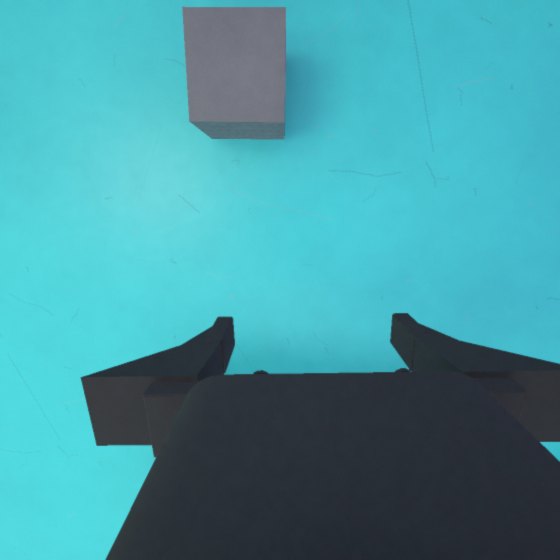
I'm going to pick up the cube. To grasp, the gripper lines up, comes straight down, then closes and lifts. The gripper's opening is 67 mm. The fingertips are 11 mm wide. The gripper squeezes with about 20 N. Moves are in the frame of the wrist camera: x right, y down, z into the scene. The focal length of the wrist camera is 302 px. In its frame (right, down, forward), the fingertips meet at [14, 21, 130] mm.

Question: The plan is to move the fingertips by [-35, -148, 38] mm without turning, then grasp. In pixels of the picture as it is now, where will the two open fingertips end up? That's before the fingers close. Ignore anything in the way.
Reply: [181, 54] and [301, 49]

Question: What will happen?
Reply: It's held firmly, and lifts cleanly.
